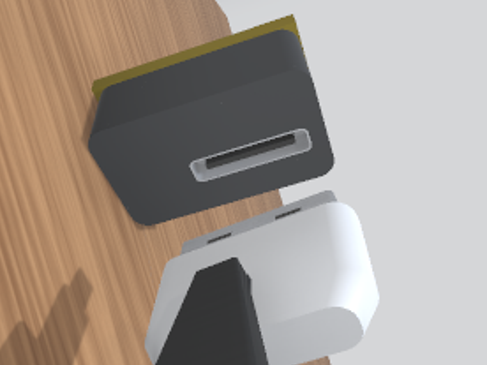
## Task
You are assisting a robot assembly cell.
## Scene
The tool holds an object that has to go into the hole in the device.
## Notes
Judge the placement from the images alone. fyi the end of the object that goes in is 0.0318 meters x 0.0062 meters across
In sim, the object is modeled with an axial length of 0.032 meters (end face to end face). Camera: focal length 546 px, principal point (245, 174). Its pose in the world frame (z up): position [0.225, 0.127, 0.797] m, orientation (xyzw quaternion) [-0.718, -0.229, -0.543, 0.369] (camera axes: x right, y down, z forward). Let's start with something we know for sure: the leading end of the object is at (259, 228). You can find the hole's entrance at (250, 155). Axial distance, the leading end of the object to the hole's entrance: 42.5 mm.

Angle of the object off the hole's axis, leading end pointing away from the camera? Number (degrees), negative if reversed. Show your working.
Leading end at (259, 228)
20 mm back along its center line: (258, 297)
If it were straight, that would be at (271, 312)
The difference has a component of 14.1 px closer to the camera
At about 3.81 px/mm, that's 14.1 / 3.81 = 3.7 mm
Its rear end leans asin(3.7 / 20) = 11° that way, so its leading end points farther from the camera
=> 11
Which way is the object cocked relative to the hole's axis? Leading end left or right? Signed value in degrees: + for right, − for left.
5
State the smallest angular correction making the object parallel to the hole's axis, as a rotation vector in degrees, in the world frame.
[-3, 0, 11]
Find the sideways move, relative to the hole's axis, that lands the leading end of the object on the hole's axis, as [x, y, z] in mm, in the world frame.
[13.9, 0.0, -2.7]
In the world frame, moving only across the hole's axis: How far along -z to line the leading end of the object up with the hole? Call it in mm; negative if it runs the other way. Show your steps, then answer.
Move right ≈ 0.1 mm, along [0.20, 0.00, 0.98]
Move farther from the camera ≈ 14.2 mm, along [0.98, 0.00, -0.20]
z: 0.1 × 0.98 + 14.2 × -0.2 = -2.7 mm
=> 2.7
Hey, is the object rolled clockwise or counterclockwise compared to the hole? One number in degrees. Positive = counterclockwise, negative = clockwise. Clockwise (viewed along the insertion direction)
7
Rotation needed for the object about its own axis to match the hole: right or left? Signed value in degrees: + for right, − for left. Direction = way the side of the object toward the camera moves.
7
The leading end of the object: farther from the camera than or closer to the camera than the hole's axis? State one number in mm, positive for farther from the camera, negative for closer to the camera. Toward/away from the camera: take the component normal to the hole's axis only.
-14.2
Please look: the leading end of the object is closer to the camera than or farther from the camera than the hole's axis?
Closer
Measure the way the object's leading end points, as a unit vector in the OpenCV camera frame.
[0.04, -0.48, 0.88]
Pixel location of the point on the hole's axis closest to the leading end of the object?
(266, 275)
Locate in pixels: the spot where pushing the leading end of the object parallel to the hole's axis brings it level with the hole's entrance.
(244, 111)
